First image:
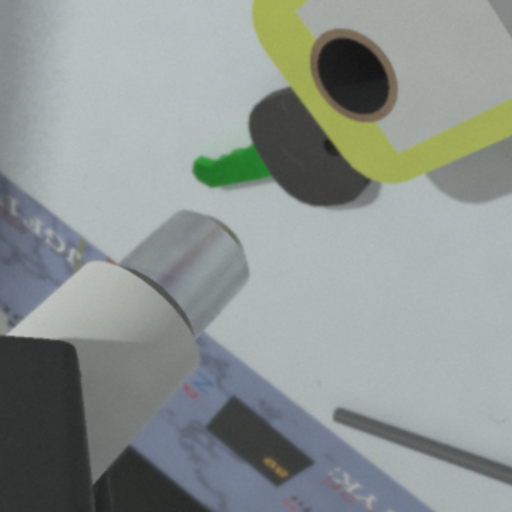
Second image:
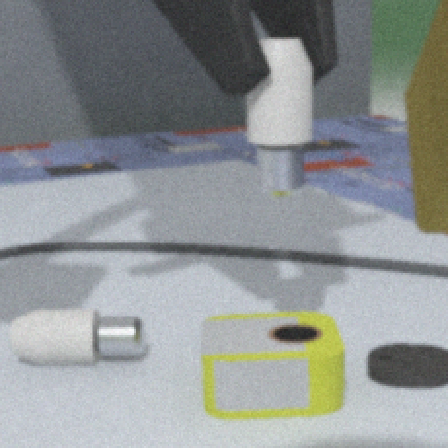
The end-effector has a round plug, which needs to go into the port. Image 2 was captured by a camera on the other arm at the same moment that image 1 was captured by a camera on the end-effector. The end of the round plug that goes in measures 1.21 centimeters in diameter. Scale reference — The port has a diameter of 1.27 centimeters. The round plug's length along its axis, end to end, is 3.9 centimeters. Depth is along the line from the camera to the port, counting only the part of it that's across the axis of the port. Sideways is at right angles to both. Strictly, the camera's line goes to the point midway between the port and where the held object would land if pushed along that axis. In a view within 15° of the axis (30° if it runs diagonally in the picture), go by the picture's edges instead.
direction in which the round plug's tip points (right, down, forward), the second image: [0.03, 0.94, 0.33]
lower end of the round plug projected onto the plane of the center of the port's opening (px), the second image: (283, 330)
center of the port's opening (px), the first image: (352, 77)
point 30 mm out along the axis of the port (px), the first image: (234, 190)
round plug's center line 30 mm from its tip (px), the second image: (279, 76)
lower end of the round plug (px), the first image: (217, 242)
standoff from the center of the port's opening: 39.0 mm
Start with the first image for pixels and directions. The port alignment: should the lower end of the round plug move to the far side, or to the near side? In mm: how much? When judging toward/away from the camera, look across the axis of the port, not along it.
far side, 2.6 mm
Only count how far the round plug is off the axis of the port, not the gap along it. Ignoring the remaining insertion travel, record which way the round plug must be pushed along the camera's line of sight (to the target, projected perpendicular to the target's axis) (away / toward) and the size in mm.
Away, 2.6 mm
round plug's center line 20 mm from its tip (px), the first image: (101, 357)
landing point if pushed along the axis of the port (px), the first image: (376, 83)
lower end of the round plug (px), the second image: (281, 192)
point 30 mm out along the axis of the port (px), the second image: (294, 227)
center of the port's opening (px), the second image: (295, 333)
